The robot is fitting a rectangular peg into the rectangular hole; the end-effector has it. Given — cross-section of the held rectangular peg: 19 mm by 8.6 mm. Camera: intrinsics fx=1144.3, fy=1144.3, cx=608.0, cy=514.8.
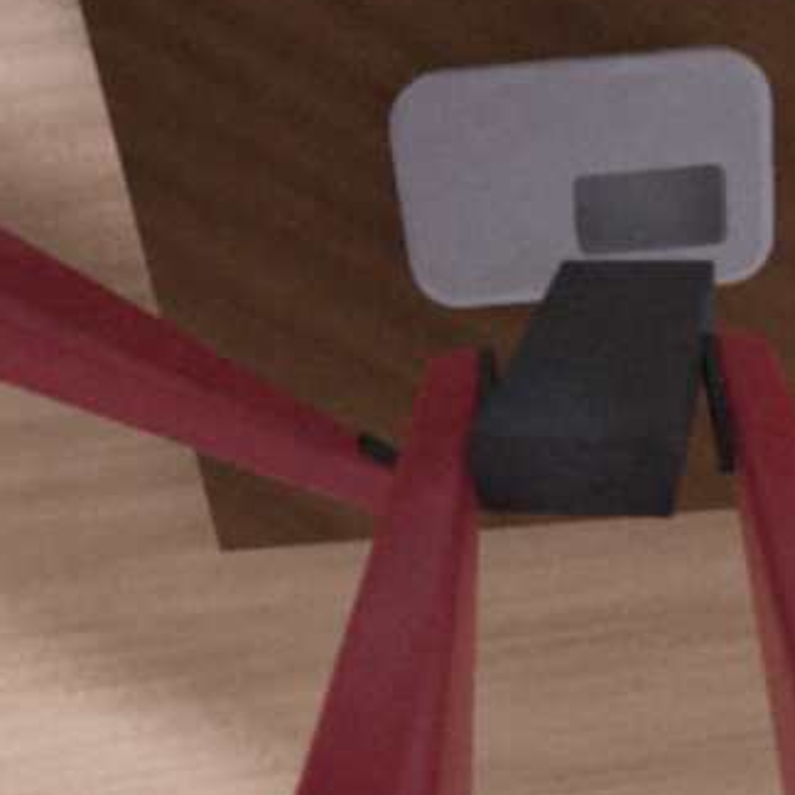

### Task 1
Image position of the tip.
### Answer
[638, 293]

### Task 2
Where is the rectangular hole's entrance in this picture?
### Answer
[650, 210]

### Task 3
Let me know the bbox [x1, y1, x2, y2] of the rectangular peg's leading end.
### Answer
[560, 259, 715, 326]

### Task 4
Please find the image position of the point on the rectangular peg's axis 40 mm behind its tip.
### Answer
[577, 457]

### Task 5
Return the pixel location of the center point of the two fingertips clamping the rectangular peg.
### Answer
[597, 353]

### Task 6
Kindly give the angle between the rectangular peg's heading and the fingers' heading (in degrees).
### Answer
16°

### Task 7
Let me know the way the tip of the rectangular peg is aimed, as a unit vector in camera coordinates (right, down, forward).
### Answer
[0.17, -0.55, 0.82]

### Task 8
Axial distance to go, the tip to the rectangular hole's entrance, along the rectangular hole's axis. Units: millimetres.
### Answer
Hard to tell when looking along the axis: probably 17 to 35 mm. A side view would settle it.

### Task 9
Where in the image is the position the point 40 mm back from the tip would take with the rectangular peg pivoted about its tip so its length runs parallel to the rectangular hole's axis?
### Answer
[661, 404]

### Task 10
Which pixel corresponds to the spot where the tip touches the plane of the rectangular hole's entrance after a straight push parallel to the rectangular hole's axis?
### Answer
[629, 248]

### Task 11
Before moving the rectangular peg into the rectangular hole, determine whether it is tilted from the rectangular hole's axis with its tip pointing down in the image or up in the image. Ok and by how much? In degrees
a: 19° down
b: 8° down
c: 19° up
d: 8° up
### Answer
d

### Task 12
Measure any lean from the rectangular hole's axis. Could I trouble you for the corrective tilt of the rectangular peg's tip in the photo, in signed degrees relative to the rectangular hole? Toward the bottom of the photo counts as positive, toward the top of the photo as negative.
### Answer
+8°

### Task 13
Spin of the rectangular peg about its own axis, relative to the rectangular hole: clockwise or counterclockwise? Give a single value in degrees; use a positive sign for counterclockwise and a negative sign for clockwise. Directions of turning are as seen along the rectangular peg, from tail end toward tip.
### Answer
-1

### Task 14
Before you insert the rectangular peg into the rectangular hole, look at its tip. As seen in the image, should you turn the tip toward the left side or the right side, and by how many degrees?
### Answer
The left side, 11 degrees

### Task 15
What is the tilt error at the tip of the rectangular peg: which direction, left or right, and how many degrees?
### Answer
Right, 11°

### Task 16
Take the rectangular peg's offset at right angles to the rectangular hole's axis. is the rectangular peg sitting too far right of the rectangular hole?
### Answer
no

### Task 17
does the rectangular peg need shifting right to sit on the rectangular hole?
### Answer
yes

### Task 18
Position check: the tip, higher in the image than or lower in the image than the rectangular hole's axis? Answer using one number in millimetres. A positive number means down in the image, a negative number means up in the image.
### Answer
5

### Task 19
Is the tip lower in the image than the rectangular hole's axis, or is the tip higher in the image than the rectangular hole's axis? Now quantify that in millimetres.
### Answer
lower, 5 mm
